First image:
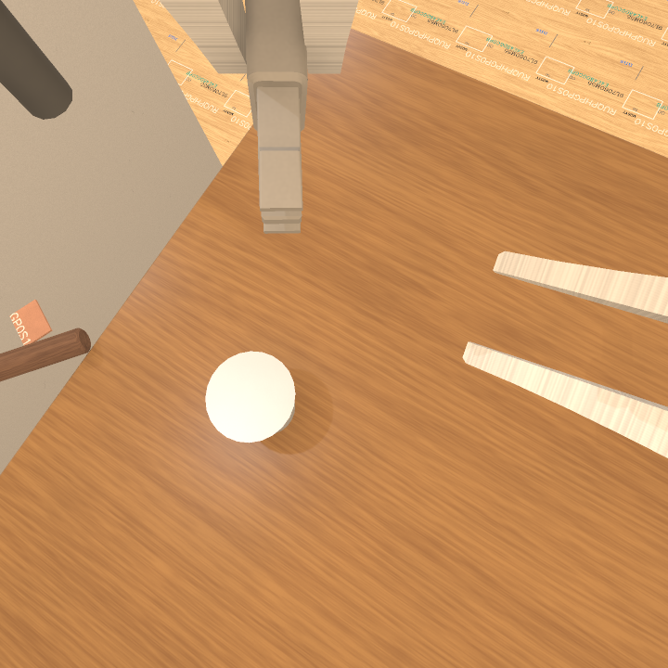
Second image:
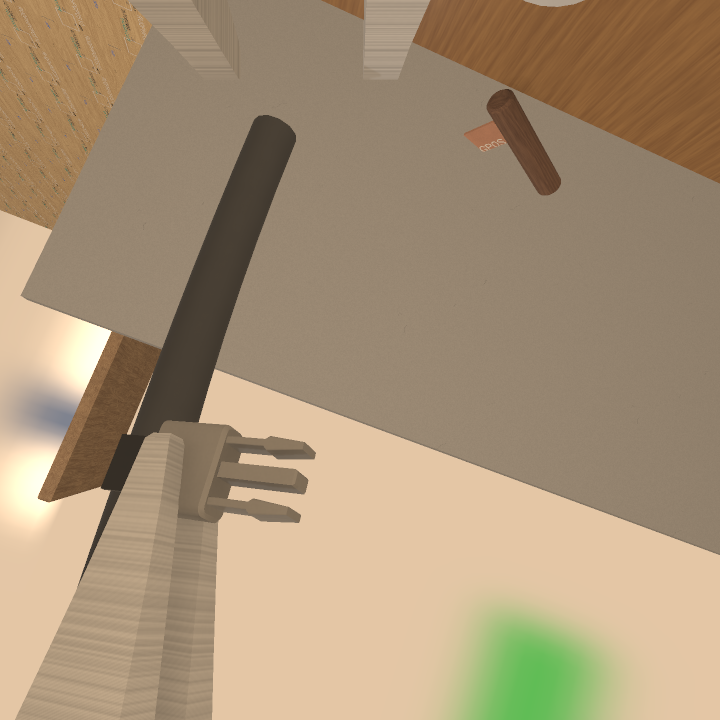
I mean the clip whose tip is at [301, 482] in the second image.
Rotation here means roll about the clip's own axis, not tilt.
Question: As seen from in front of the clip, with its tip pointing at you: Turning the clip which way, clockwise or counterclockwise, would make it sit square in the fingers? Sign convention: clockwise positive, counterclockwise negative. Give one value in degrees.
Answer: -5

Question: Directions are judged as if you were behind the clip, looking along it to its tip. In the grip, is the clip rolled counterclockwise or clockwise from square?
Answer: counterclockwise

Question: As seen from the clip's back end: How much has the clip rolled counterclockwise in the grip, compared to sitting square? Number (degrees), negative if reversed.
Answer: +5
